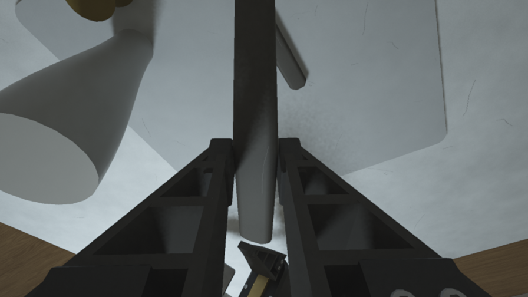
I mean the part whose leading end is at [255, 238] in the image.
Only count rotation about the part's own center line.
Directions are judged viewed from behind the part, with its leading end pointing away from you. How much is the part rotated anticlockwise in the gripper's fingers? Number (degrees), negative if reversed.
-18
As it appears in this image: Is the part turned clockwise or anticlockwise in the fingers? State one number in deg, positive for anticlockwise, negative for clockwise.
-18
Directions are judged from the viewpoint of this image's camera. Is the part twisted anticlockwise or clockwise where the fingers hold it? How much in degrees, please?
Clockwise, 18°
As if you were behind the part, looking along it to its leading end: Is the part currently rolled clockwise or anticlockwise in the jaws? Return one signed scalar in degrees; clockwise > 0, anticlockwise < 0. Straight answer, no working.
18
